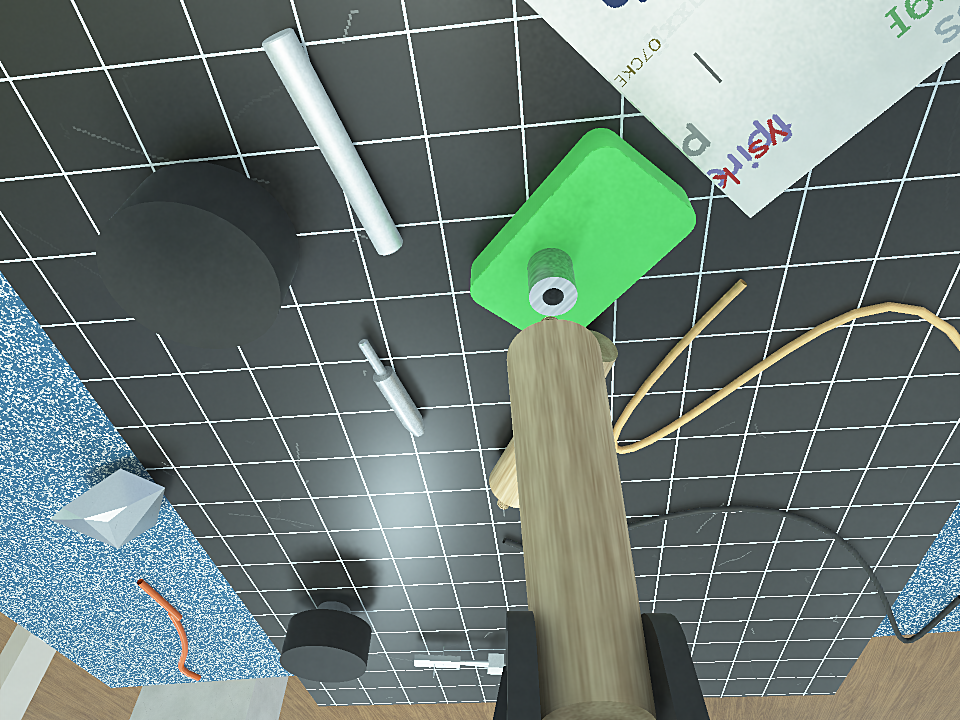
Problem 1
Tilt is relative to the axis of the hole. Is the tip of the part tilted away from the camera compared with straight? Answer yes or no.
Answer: yes

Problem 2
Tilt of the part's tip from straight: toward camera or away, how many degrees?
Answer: Away, 5°

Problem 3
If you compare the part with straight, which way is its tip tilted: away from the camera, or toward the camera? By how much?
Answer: Away from the camera, 5 degrees

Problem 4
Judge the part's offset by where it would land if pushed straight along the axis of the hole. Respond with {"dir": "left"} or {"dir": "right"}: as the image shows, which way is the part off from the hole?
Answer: {"dir": "left"}

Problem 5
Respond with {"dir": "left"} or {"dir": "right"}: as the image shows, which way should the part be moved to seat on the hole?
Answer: {"dir": "right"}

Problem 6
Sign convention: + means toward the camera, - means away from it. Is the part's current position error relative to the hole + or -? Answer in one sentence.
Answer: The error is +.

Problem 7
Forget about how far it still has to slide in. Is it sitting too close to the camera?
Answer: Yes
